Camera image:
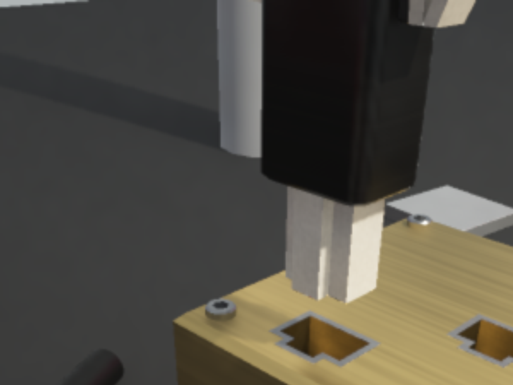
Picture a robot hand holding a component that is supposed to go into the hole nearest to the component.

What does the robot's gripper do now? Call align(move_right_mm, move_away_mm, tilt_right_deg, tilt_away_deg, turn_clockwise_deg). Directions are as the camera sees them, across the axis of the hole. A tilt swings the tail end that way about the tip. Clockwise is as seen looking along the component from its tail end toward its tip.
align(-0.3, -0.1, 0, 0, 0)
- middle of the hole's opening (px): [324, 337]
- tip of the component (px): [329, 284]
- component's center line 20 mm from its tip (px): [339, 142]
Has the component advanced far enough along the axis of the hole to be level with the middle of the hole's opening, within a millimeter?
no
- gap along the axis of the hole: 0.9 cm
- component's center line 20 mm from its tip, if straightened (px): [339, 142]
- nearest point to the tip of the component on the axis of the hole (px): [327, 284]
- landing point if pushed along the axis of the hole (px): [326, 337]
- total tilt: 0°
